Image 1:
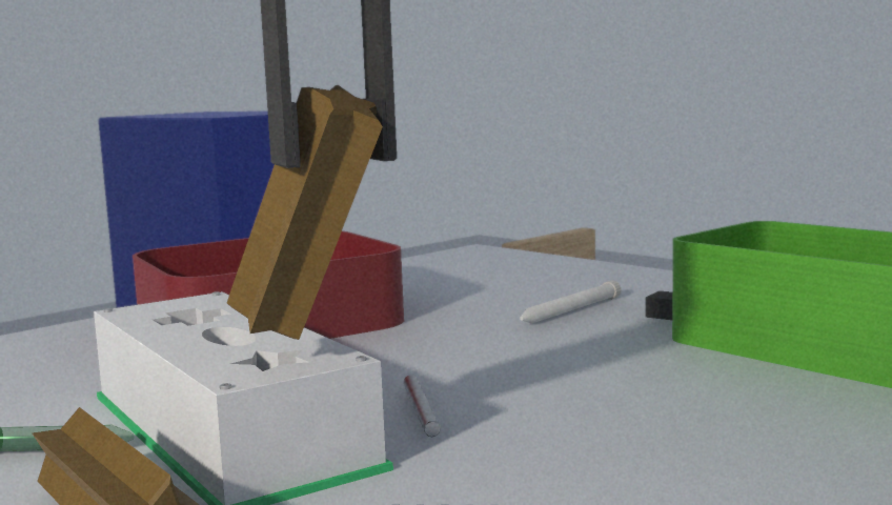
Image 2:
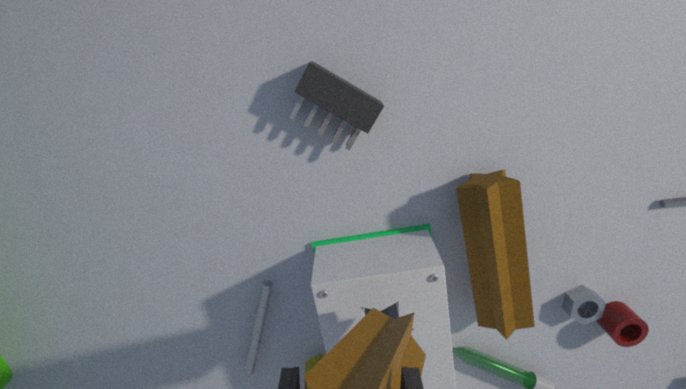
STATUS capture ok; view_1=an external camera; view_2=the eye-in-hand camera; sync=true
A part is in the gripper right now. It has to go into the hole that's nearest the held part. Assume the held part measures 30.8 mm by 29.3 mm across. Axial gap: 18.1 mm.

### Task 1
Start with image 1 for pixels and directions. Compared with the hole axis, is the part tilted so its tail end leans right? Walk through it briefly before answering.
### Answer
Tip at (267, 318)
50 mm back along its center line: (308, 206)
If it were straight, that would be at (258, 187)
The difference has a component of 48.5 px right
At about 2.79 px/mm, that's 48.5 / 2.79 = 17.4 mm
Its tail end leans asin(17.4 / 50) = 20° that way, so its tip points left
Answer: Yes
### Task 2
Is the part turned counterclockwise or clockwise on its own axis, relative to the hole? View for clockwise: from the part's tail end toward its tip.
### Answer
Clockwise
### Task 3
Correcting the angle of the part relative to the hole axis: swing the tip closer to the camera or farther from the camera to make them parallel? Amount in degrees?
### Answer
Closer, 21 degrees
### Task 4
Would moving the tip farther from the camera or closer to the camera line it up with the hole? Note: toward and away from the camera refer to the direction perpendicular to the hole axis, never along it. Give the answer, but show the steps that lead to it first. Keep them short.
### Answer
Image 1: tip at (267, 318), hole at (272, 359)
Image 2: tip at (392, 338), hole at (383, 325)
Let g be the gap along the axis, d the offset away from image 1's camera, and s the offset to the right in image 1
s ≈ -0.9 mm
In image 1 it looks 15.4 mm out along the axis: 0.96 g + 0.26 d = 15.4
In image 2 it looks 5.8 mm out along the axis: 0.62 g + 0.73 d - 0.28 s = 5.8
Solving: g = 18.2 mm, d = -7.8 mm
Answer: Farther
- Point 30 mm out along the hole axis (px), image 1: (267, 283)
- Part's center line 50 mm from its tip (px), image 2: (370, 377)
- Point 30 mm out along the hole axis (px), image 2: (389, 370)
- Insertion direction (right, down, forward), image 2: [0.00, -0.34, 0.94]
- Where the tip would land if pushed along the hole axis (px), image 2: (388, 313)
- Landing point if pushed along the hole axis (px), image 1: (270, 364)
